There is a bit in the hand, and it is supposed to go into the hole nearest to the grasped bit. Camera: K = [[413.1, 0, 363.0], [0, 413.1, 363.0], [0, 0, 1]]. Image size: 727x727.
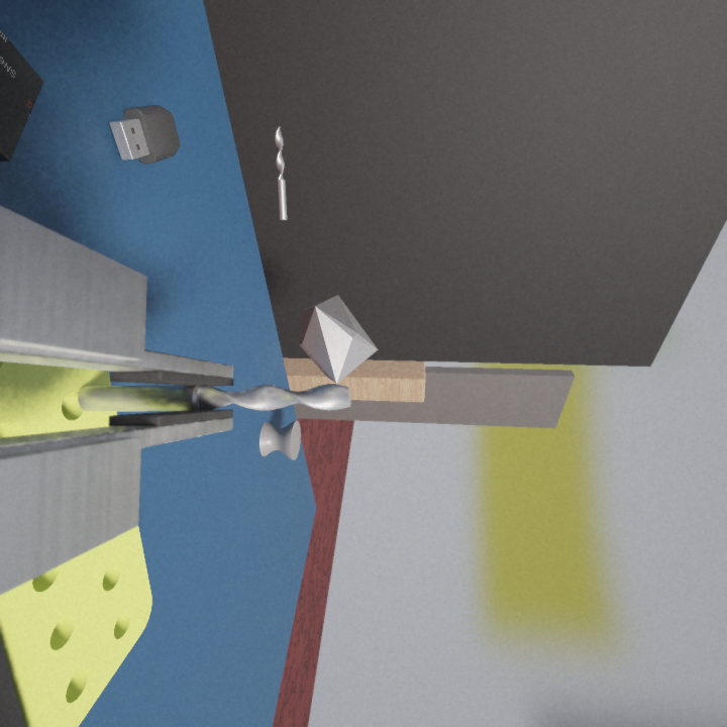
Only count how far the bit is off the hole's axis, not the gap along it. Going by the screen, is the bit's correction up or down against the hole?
The correction is down on the screen.

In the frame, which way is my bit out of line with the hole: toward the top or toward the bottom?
top

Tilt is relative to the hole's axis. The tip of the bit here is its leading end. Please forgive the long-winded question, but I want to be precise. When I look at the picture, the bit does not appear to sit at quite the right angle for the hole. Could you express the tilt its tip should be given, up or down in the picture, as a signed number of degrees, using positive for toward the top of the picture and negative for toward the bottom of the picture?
+2°

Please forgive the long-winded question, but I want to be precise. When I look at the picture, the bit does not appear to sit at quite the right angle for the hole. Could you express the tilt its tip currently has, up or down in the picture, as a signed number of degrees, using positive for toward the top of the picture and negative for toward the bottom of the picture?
-2°

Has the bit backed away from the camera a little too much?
Yes
